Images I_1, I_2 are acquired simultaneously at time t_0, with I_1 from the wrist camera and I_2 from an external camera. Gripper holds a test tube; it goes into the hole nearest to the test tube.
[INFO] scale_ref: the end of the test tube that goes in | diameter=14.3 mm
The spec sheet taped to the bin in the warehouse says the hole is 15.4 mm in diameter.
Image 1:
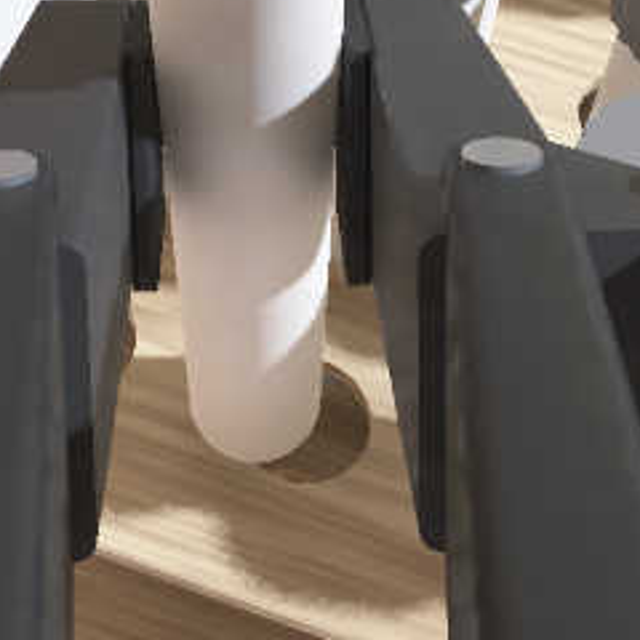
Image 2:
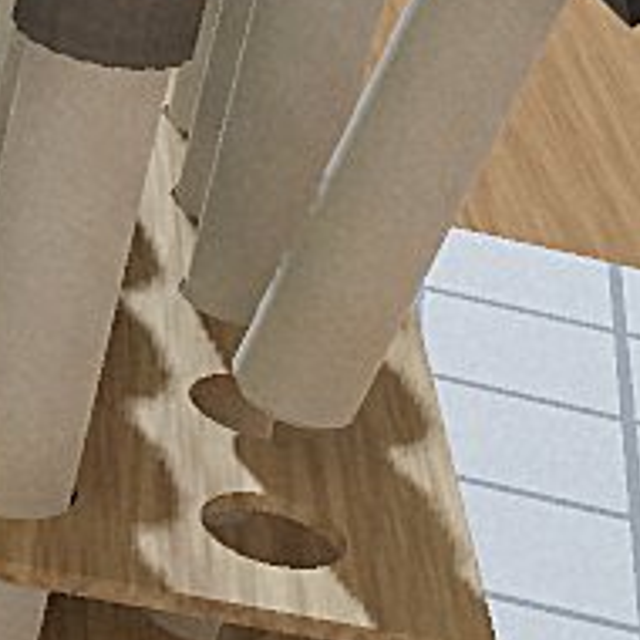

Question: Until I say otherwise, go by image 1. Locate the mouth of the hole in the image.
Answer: (302, 417)
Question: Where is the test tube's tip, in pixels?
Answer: (255, 400)
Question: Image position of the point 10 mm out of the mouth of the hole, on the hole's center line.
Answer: (311, 370)
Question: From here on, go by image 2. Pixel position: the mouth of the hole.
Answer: (257, 406)
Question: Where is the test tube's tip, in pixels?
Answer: (288, 397)
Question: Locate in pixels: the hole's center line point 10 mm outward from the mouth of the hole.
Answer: (278, 325)
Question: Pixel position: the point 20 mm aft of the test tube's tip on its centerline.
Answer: (366, 242)
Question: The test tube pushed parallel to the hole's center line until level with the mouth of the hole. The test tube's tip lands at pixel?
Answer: (280, 431)
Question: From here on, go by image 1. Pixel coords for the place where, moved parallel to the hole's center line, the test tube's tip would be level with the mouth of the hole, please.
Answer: (252, 419)
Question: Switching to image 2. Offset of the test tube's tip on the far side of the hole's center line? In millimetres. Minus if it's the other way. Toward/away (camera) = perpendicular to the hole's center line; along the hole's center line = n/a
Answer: -4.7
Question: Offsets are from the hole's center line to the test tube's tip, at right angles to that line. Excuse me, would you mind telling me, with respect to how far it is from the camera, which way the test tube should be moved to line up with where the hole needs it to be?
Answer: Farther from the camera
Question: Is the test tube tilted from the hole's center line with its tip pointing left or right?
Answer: Left
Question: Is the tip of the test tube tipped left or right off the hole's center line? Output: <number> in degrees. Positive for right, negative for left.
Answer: -11
